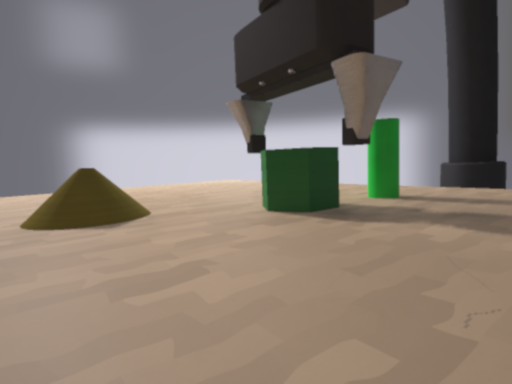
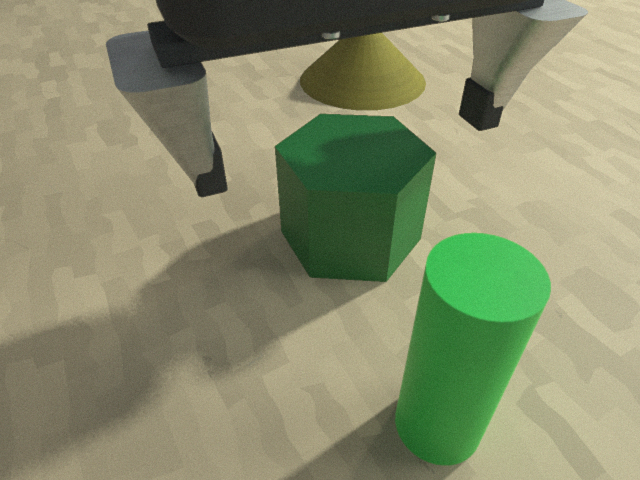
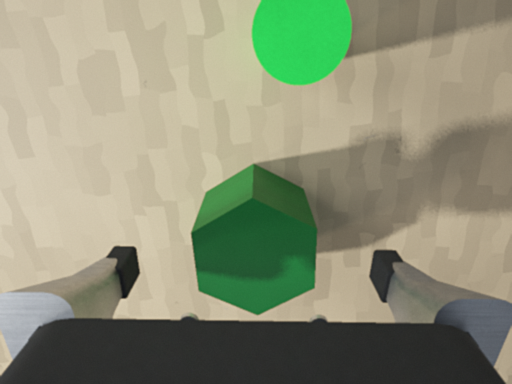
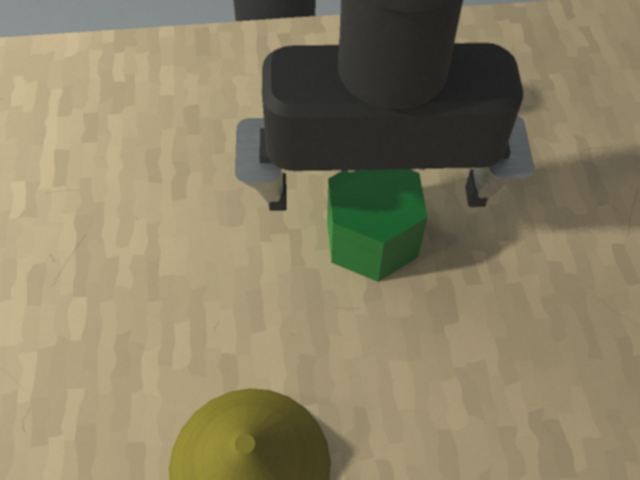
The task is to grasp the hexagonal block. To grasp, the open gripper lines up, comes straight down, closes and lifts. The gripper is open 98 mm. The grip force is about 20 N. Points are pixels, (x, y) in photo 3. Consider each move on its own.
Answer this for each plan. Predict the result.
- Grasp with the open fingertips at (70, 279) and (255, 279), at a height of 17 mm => A finger hits the hexagonal block on the way in.
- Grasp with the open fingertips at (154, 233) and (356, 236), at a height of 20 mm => It's held firmly, and lifts cleanly.
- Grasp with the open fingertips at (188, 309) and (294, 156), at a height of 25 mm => It's held firmly, and lifts cleanly.
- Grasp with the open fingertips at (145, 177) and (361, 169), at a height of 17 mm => It slips out as the fingers close.
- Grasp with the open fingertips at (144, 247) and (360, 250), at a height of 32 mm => It's held firmly, and lifts cleanly.
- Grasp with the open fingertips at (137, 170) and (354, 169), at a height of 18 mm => It slips out as the fingers close.
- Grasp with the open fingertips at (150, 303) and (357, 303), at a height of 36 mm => It slips out as the fingers close.
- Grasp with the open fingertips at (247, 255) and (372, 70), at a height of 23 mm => A finger hits the hexagonal block on the way in.
